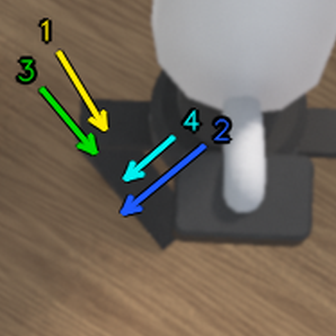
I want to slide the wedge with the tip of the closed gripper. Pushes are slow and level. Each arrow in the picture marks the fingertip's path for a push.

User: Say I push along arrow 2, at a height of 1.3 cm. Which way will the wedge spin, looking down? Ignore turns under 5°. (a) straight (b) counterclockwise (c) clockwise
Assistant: c
